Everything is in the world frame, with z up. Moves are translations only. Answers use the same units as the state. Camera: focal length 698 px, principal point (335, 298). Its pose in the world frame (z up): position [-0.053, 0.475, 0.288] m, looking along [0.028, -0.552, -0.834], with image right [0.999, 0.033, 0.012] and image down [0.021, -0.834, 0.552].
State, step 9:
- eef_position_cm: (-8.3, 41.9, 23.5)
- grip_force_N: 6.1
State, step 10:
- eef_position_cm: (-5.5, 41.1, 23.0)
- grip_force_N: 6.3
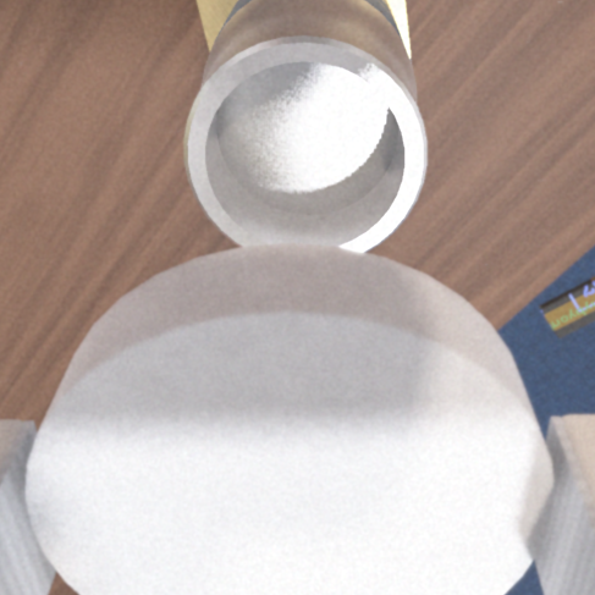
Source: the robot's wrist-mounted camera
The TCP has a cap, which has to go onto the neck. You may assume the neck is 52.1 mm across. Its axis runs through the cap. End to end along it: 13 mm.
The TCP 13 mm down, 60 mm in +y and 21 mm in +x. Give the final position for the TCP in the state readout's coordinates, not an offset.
(-3.4, 47.1, 21.7)

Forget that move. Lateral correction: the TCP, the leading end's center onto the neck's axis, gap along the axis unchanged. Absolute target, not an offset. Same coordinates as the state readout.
(-5.6, 41.7, 23.0)
